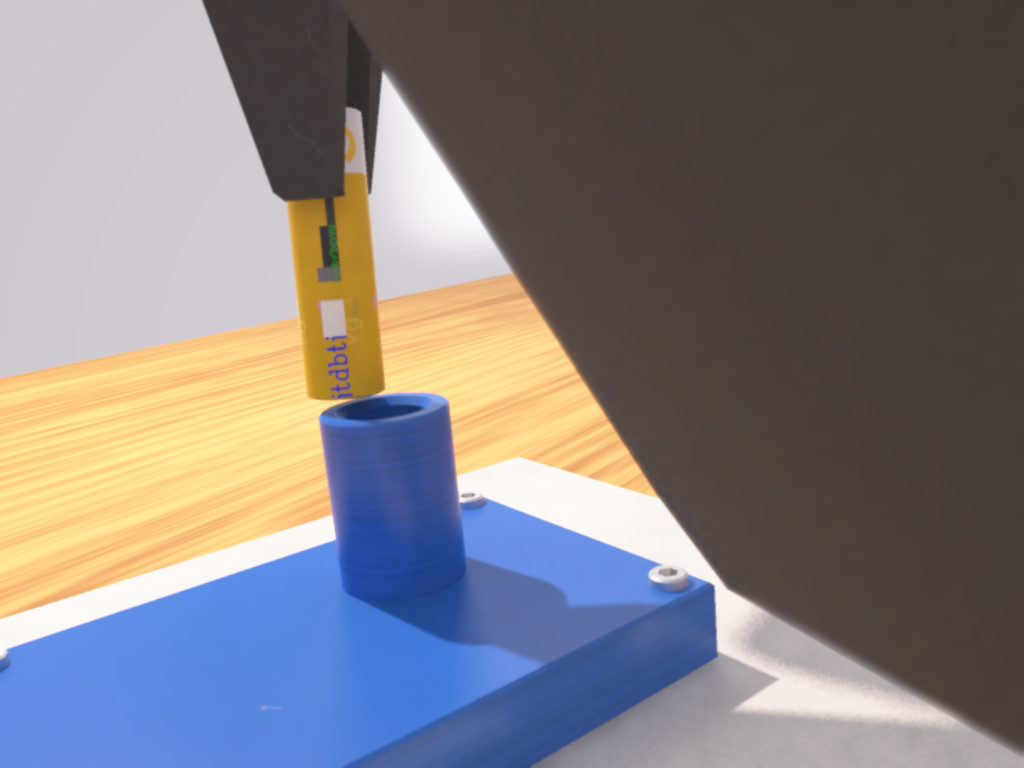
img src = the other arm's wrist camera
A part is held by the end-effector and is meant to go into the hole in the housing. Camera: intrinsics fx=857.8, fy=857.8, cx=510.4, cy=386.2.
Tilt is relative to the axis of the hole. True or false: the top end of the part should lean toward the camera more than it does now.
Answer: True
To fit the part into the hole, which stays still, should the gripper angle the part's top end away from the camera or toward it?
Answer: Angle the top end 3 degrees toward the camera.
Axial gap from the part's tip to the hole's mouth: 2 mm
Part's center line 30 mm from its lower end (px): (330, 228)
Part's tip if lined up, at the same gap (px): (382, 395)
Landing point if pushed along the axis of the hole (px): (348, 404)
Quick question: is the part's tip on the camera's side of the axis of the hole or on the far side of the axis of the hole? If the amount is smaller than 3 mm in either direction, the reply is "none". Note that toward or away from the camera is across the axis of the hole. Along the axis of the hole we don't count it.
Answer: Far side
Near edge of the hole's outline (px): (386, 416)
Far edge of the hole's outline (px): (382, 398)
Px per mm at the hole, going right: 5.6
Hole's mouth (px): (384, 407)
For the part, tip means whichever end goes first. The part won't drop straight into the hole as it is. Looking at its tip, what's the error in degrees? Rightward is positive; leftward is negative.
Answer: -2°
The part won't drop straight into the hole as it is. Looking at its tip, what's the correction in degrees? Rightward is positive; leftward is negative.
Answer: +2°
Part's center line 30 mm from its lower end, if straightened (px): (324, 229)
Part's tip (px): (346, 394)
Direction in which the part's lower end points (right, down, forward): [0.07, 0.98, 0.16]
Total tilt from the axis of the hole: 3 degrees
